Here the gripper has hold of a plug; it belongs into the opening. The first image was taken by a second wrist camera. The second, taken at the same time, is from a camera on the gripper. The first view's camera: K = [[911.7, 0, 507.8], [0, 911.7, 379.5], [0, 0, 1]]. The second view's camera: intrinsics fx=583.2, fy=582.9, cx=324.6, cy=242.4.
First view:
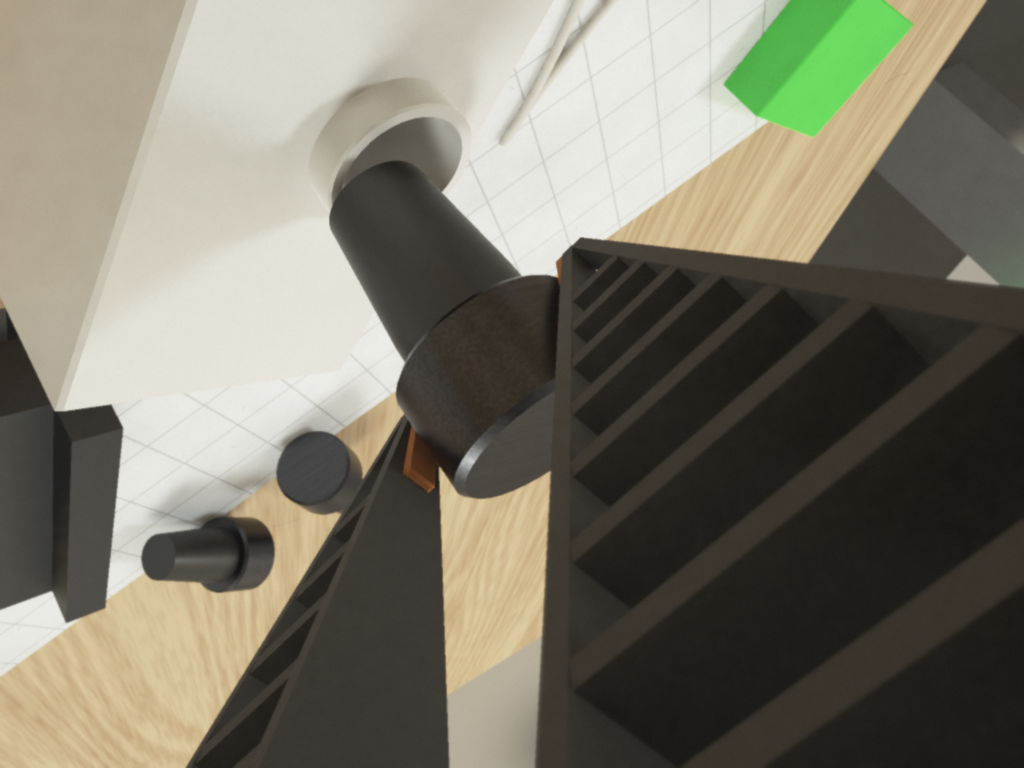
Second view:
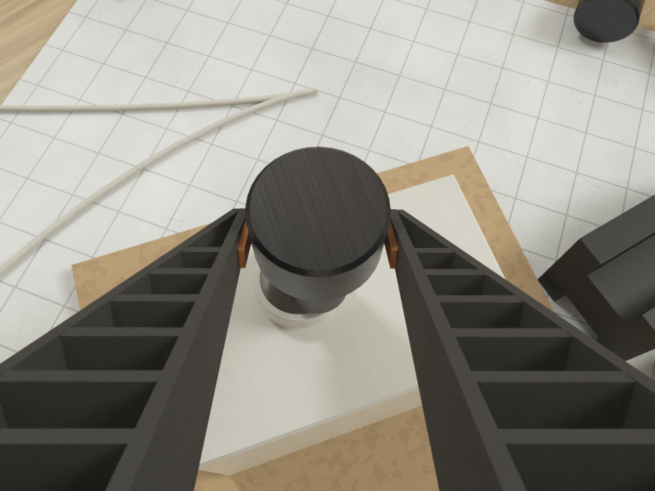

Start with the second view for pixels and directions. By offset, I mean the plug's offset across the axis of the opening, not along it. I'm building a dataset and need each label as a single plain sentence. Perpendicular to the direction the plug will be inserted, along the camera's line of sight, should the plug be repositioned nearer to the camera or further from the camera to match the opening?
It should be repositioned further from the camera.
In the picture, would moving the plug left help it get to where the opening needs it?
Yes
